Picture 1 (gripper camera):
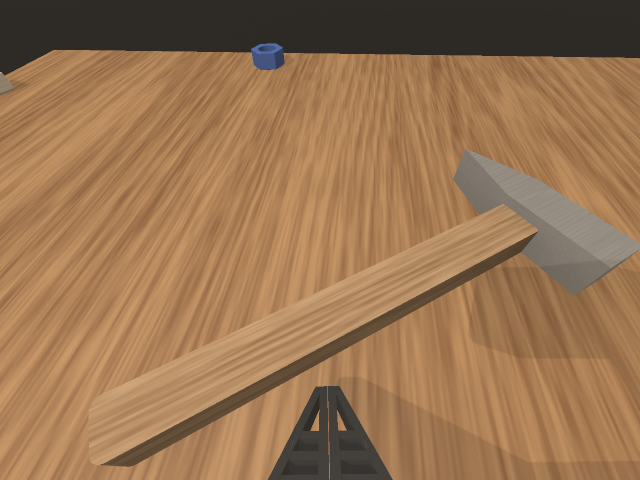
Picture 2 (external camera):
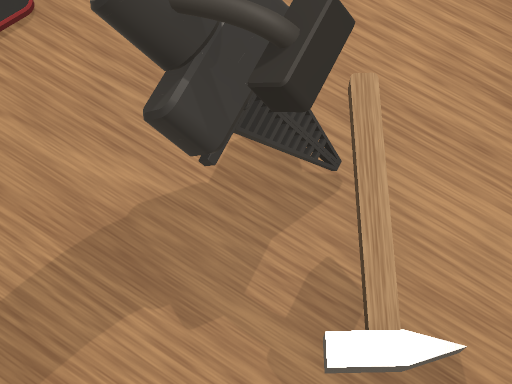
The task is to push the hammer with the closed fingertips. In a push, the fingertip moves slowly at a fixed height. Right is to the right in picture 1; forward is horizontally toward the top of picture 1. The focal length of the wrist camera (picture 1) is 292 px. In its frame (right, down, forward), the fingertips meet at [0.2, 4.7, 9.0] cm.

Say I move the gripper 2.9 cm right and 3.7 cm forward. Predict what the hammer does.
It slides, and turns clockwise by about 10° (seen from above).

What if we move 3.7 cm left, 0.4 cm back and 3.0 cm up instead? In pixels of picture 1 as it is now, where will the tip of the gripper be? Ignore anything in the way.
[161, 382]
